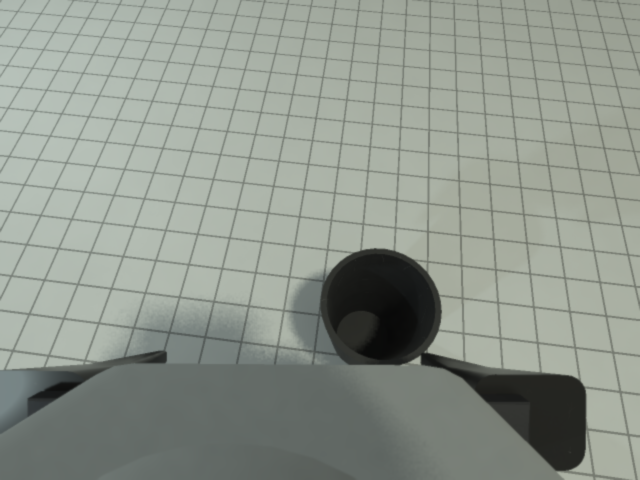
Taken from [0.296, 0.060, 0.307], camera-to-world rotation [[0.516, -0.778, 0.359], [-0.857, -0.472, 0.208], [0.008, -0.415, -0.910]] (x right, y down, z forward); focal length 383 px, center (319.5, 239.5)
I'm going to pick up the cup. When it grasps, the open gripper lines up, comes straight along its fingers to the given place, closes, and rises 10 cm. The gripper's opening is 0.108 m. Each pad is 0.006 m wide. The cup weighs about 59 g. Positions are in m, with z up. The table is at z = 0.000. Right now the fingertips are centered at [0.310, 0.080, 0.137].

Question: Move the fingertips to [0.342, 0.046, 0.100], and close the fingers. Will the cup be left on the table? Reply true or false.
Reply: true

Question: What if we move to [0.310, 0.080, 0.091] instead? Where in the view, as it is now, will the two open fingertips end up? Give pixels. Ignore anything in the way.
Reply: [197, 368] and [399, 369]

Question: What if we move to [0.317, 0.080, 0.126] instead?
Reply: [185, 346] and [420, 348]

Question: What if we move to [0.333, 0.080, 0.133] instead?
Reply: [204, 312] and [439, 314]
